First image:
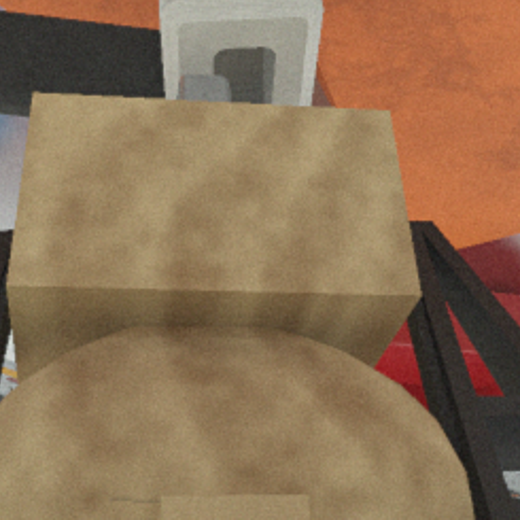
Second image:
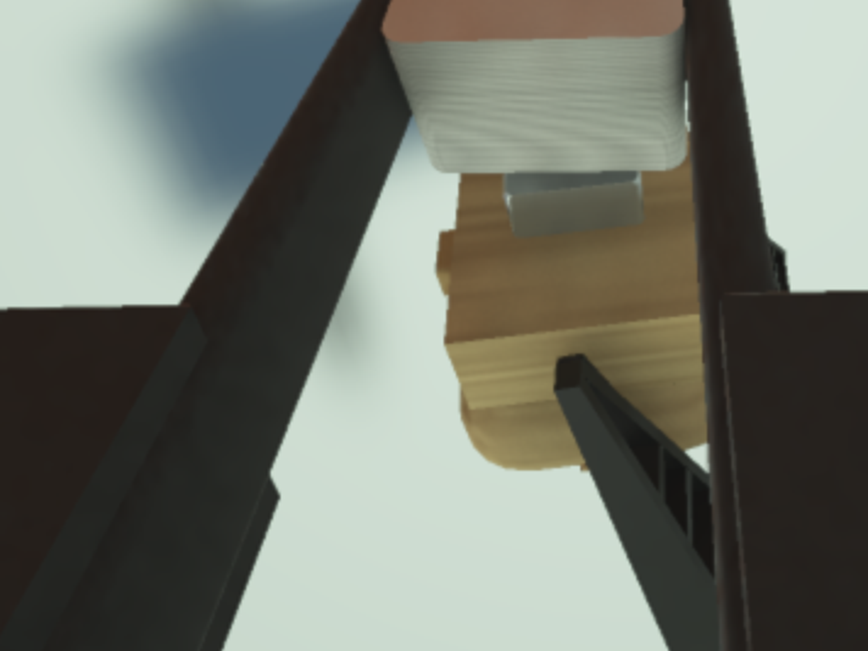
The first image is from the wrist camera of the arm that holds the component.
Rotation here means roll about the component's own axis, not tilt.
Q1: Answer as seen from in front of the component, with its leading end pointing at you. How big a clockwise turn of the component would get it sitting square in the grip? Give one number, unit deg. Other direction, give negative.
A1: 7
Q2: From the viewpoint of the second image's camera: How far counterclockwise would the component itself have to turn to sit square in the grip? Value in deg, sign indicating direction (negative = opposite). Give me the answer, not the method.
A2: -7
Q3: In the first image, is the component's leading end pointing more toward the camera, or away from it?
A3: away
